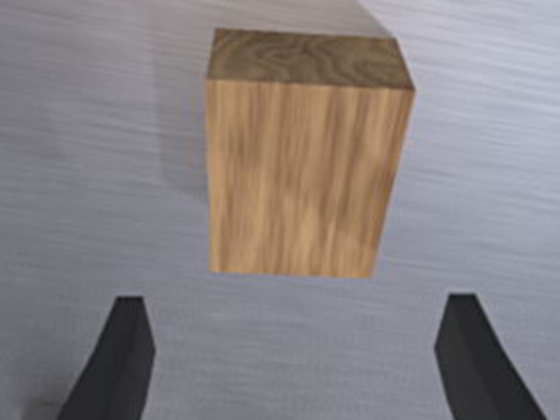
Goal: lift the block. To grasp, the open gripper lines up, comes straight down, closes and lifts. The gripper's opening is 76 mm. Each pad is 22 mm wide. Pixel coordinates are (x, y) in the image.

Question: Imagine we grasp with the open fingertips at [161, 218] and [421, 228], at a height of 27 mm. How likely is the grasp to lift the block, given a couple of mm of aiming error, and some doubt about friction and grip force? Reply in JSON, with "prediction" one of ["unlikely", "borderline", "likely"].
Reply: {"prediction": "likely"}
